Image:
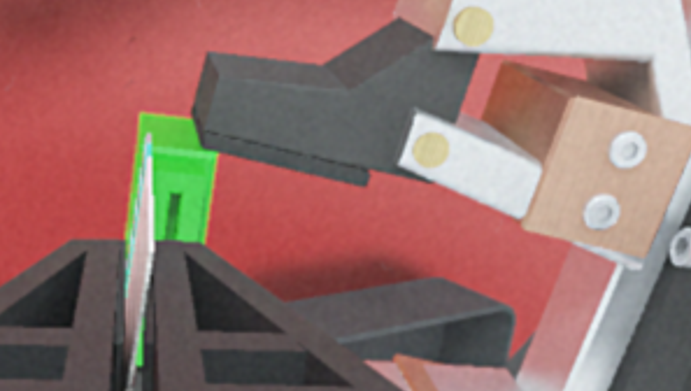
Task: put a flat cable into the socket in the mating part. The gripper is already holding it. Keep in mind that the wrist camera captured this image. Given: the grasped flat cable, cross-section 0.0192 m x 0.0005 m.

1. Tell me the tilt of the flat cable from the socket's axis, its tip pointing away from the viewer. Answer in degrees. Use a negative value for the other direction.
0
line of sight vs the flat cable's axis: 18°
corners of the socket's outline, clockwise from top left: [170, 193], [181, 194], [160, 348], [149, 347]
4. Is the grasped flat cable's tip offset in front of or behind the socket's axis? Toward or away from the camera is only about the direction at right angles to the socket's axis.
in front
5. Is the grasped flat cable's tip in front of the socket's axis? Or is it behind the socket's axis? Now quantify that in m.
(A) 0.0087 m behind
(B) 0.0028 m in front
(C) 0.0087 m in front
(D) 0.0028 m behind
C
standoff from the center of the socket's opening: 0.0038 m
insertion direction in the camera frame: [0.00, -0.35, 0.94]
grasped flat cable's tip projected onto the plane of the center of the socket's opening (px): [136, 204]
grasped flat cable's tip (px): [136, 214]
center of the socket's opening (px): [165, 273]
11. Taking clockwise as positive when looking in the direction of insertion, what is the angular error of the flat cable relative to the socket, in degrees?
2°
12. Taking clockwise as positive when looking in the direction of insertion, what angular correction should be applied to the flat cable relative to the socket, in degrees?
-2°
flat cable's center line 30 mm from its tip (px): [134, 318]
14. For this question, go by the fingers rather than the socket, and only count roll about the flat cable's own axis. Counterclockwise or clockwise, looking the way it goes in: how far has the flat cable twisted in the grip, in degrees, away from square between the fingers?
clockwise, 7 degrees
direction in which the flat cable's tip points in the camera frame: [0.00, -0.36, 0.93]
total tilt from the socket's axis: 0°
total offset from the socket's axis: 0.0093 m
